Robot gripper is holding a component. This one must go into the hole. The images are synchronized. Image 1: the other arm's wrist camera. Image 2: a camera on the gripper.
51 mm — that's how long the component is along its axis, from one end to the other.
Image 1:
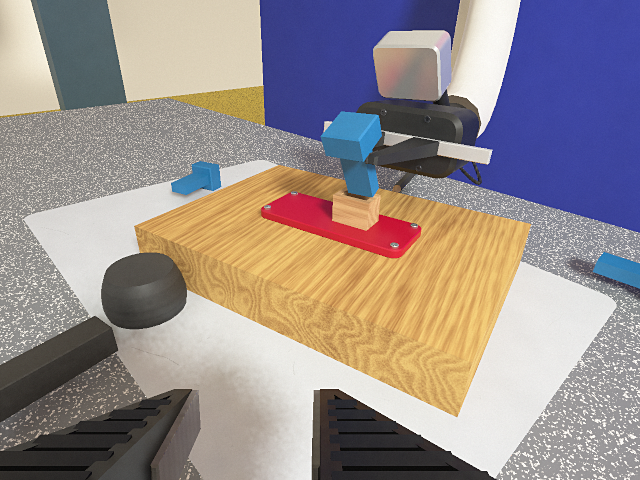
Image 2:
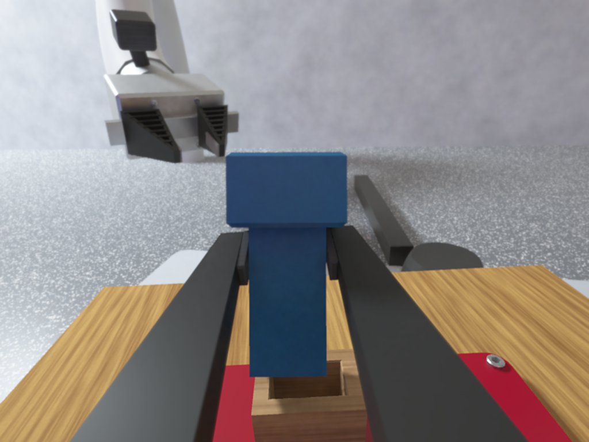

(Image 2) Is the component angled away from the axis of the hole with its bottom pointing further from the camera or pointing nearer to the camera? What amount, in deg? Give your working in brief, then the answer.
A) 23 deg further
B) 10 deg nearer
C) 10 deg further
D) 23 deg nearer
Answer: If it were straight, the component would be seen about 42° from end-on
It's seen about 65° from end-on
Its back end leans 65 - 42 = 23° further from the camera, so its bottom points nearer to the camera
So: D
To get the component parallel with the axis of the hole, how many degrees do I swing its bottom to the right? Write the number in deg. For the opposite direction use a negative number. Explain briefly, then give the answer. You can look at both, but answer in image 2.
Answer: Bottom at [288, 367]
50 mm back along its center line: [287, 164]
If it were straight, that would be at [274, 168]
The difference has a component of 11.7 px to the right
At about 4.64 px/mm, that's 11.7 / 4.64 = 2.5 mm
Its back end leans asin(2.5 / 50) = 3° that way, so its bottom points to the left
So: 3
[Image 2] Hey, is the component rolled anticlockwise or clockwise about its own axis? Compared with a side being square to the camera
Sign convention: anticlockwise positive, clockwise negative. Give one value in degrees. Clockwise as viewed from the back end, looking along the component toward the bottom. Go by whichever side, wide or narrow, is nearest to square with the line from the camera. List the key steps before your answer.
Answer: Across its bottom, its midline runs from [251, 367] to [324, 367]
Square to the camera, that would run from [251, 368] to [324, 366]
So it's rolled about 1° clockwise
So: -1
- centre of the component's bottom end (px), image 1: [363, 190]
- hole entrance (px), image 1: [356, 194]
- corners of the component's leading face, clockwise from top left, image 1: [354, 183], [378, 188], [372, 197], [348, 192]
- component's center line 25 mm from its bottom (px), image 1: [357, 160]
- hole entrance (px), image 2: [307, 378]
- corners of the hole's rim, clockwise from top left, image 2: [271, 364], [340, 361], [346, 394], [269, 398]
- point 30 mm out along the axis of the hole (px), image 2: [303, 278]
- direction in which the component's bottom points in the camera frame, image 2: [0.01, 1.00, 0.00]
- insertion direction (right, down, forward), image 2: [0.04, 0.91, 0.40]
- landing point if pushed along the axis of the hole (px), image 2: [289, 379]
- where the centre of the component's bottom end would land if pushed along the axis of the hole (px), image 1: [363, 196]
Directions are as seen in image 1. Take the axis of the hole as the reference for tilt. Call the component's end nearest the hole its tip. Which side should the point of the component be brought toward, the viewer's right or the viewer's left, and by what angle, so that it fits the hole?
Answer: The viewer's left, 13°
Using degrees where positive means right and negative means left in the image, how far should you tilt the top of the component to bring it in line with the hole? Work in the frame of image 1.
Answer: 13°
